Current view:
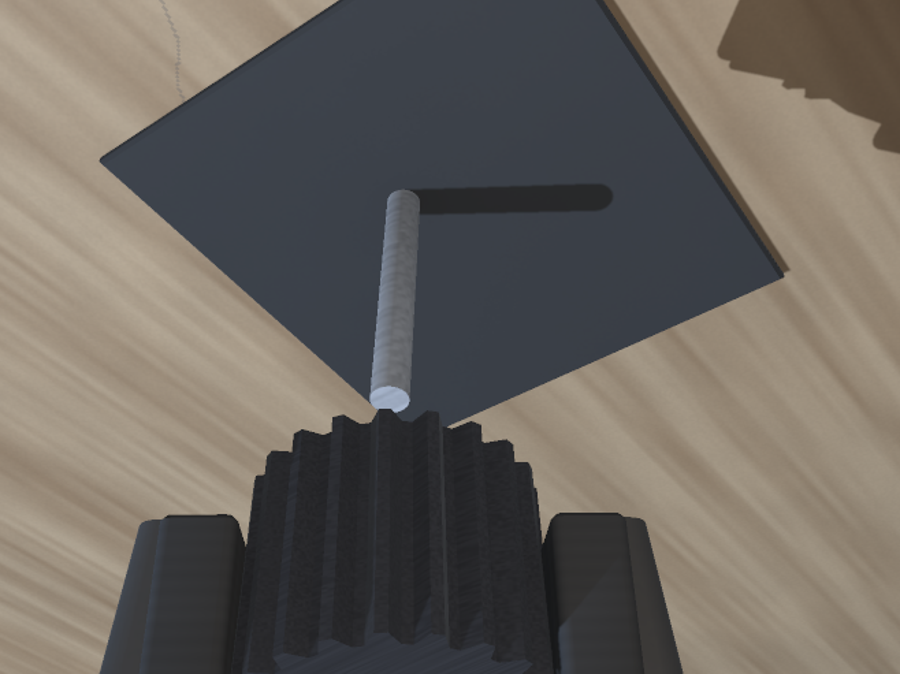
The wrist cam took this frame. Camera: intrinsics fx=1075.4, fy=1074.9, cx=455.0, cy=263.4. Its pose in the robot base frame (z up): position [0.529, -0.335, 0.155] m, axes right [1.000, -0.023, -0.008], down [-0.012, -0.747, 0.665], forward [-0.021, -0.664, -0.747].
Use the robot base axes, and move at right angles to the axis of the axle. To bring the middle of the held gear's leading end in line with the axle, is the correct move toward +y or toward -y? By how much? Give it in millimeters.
-y, 30 mm
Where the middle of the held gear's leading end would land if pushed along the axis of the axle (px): (410, 248)

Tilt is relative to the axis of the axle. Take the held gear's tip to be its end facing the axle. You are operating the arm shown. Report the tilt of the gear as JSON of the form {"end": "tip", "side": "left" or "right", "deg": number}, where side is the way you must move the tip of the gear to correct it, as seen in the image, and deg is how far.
{"end": "tip", "side": "right", "deg": 2.5}

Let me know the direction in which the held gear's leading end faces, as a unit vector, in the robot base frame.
[-0.04, 0.03, -1.00]

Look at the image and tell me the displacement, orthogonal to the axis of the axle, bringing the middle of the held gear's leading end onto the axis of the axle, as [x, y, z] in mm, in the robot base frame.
[-4.7, -29.9, 0.0]

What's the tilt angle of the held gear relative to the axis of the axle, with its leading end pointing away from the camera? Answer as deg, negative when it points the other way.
-1.4
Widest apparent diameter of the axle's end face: 40 px
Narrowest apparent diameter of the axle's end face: 26 px
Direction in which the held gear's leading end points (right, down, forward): [-0.03, -0.68, 0.73]
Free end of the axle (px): (389, 399)

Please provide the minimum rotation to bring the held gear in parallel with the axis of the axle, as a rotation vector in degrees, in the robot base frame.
[-2, -2, 0]
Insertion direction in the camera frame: [0.01, -0.66, 0.75]

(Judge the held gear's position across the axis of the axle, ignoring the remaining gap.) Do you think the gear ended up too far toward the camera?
Yes

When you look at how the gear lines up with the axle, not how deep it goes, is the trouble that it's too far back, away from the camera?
No
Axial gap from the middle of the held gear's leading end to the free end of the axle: 40 mm
